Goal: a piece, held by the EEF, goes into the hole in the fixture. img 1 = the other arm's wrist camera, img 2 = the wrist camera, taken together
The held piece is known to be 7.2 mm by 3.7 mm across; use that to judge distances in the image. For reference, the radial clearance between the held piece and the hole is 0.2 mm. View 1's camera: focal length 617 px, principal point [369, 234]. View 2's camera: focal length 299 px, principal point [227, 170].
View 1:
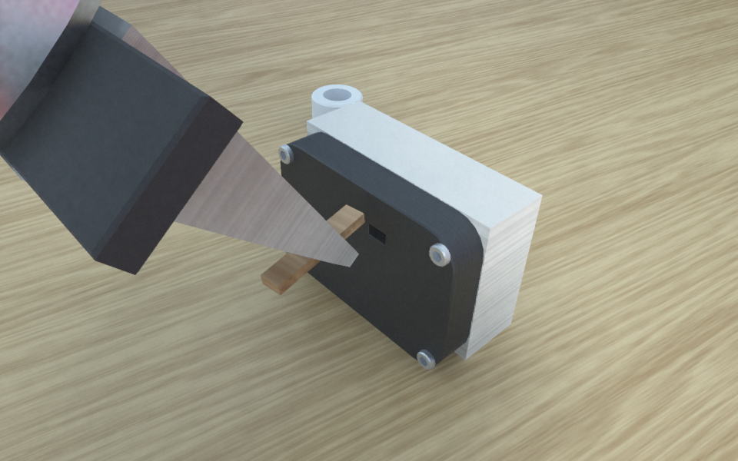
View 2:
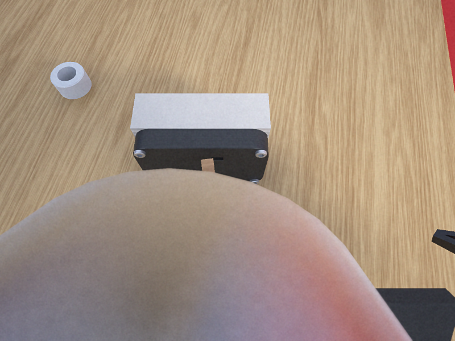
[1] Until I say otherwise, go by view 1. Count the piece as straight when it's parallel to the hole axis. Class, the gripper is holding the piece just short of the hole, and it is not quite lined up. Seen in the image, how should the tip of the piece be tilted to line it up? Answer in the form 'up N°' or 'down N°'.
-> down 11°

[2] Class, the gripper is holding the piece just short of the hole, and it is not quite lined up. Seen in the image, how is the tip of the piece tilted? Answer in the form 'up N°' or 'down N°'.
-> up 11°

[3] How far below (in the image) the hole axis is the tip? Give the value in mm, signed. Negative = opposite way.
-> -8.9
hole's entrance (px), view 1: [376, 234]
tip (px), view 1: [355, 213]
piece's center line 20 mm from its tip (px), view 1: [311, 251]
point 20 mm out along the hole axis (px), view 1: [327, 261]
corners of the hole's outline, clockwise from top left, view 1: [368, 223], [385, 234], [384, 245], [368, 233]
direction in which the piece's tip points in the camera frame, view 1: [0.64, -0.57, 0.52]
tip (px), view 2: [207, 159]
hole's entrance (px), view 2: [217, 158]
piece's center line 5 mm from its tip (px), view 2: [208, 168]
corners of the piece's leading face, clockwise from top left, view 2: [200, 159], [213, 158], [213, 160], [201, 161]
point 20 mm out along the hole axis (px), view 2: [216, 189]
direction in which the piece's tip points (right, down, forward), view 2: [-0.13, -0.95, 0.27]
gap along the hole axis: 4.1 mm
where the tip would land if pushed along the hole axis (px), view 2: [207, 153]
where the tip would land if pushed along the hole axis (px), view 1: [365, 208]
